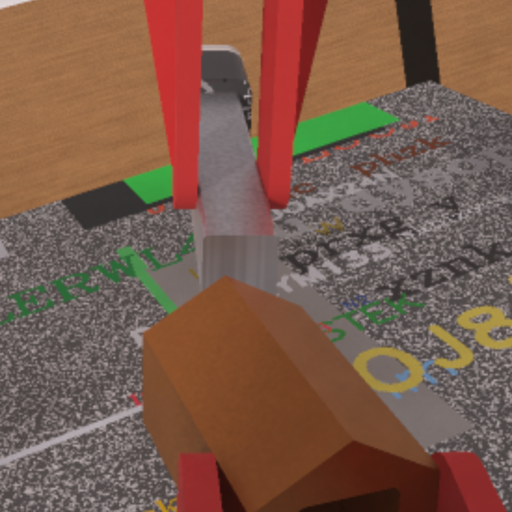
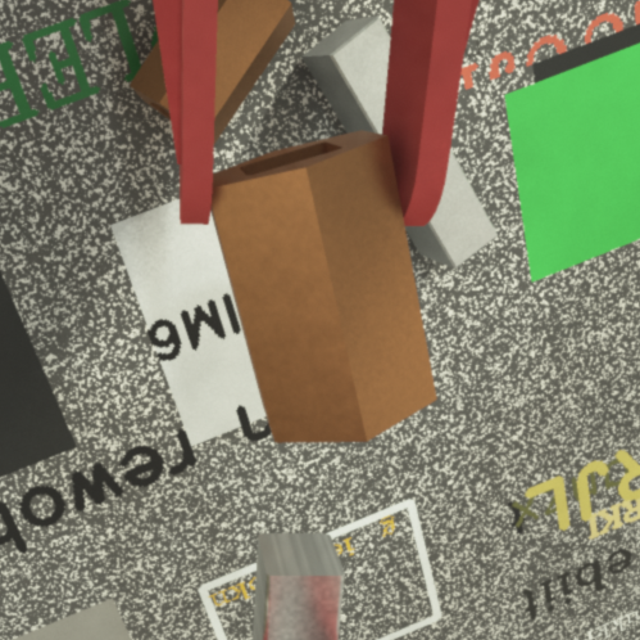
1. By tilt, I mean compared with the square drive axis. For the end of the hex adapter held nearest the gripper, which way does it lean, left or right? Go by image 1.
right

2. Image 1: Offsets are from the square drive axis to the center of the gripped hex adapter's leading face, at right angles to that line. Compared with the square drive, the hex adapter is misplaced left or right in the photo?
Left

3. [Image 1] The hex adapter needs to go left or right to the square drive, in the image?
Right

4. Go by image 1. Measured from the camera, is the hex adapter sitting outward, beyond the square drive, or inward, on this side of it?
Inward

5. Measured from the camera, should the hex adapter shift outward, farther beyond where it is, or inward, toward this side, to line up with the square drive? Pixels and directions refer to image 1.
Outward
